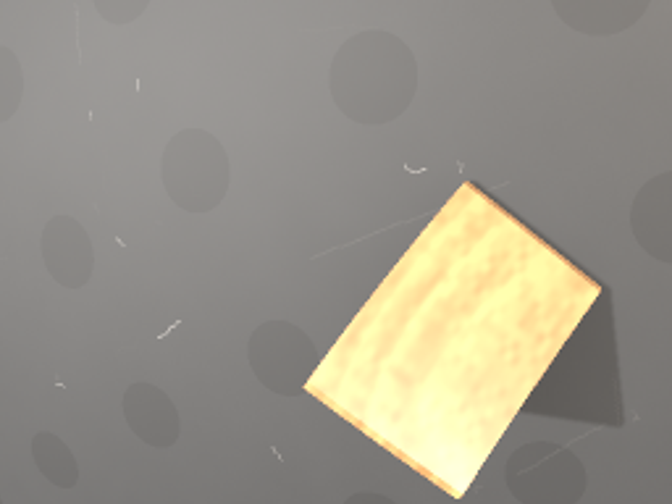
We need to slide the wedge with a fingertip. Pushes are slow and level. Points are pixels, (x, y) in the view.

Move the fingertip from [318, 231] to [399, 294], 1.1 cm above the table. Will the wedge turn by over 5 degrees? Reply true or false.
false
